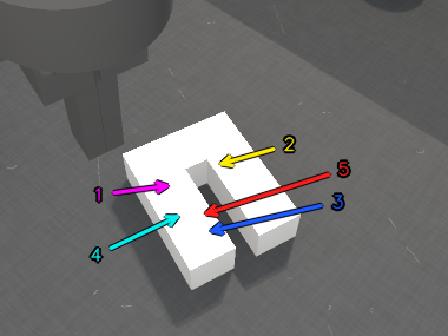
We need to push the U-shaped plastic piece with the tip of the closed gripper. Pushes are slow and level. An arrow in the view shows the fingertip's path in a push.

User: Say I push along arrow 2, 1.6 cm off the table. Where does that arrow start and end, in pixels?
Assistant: From [273, 149] to [221, 163]

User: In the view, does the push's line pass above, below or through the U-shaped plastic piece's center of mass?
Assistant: Above it

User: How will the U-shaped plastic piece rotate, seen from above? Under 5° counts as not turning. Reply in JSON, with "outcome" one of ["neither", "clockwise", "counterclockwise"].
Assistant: {"outcome": "counterclockwise"}
